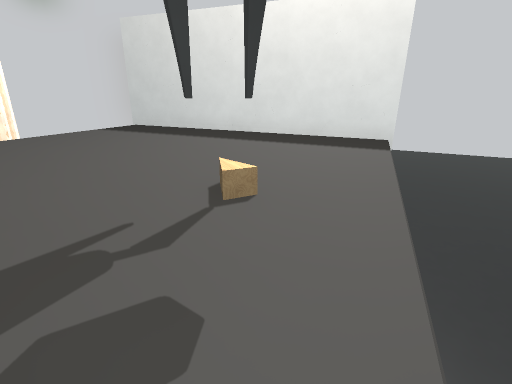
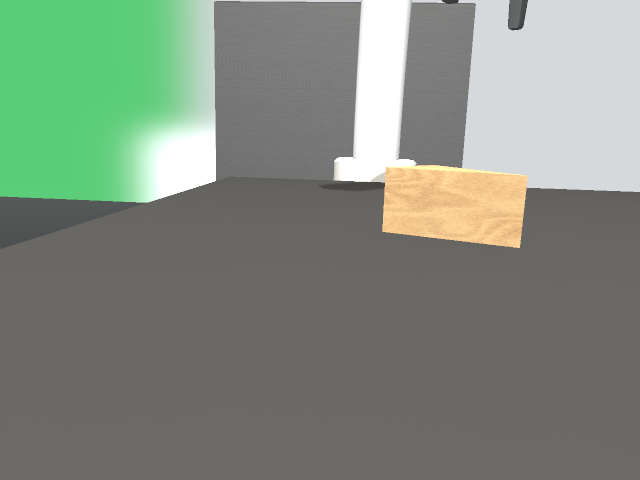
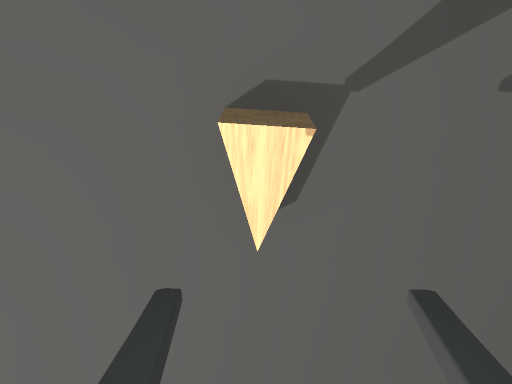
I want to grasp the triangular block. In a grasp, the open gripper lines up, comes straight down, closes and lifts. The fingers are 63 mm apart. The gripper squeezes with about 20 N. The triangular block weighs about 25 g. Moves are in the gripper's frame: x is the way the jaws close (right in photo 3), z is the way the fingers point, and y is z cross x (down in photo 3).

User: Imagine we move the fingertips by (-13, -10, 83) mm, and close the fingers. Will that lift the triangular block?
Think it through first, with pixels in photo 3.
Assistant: Open fingertips: (185, 163) and (318, 163)
Their height above the table: 20 mm
Way in: clear.
The fingers overlap it by 12 mm from their tips.
Width at the pads: 27 mm
Once gripped, the pads press on it about 20° from head-on.
Weight: about 25 g
Center of mass: (263, 160), 1 mm horizontally from the middle of where it's gripped
The pads can hold that.
Answer: Yes
